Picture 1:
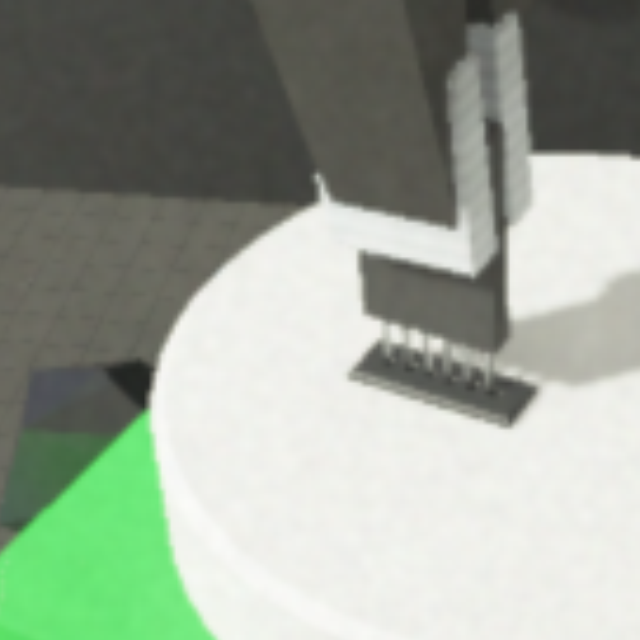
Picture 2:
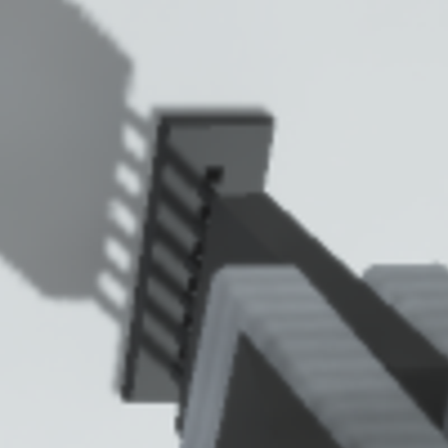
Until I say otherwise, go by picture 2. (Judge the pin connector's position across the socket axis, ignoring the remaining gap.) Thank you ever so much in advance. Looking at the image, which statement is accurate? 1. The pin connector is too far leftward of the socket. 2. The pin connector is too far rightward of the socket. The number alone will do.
1

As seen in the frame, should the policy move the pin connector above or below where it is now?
Above

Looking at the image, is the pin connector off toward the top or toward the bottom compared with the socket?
It's off toward the bottom of the image.
